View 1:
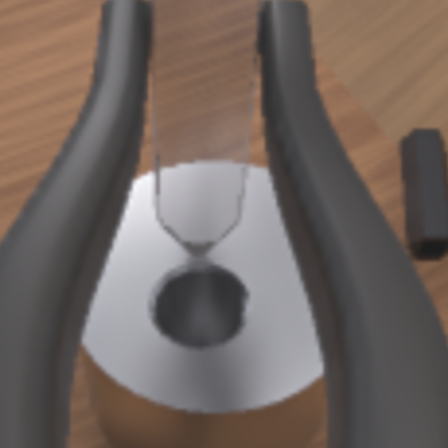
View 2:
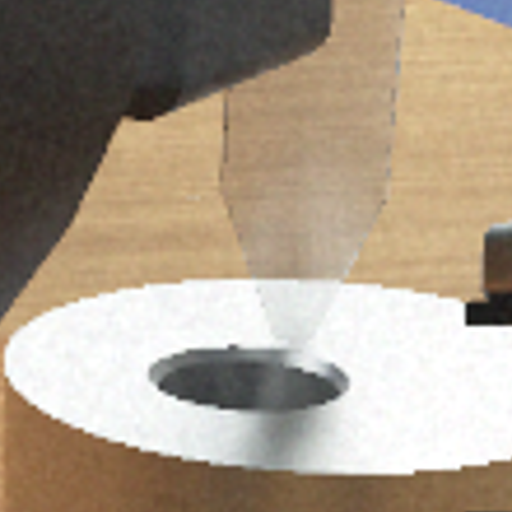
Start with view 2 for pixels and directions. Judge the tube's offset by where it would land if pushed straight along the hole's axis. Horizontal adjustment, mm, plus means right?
-3.9 mm
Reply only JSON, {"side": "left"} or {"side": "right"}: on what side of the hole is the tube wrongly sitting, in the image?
{"side": "right"}
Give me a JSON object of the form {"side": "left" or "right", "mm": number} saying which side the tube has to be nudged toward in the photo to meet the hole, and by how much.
{"side": "left", "mm": 3.9}
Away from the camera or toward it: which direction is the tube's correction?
Toward the camera.
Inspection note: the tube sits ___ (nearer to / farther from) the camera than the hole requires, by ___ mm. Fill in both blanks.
Farther from, 11.7 mm
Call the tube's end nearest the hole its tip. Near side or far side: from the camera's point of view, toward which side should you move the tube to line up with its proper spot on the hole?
Near side
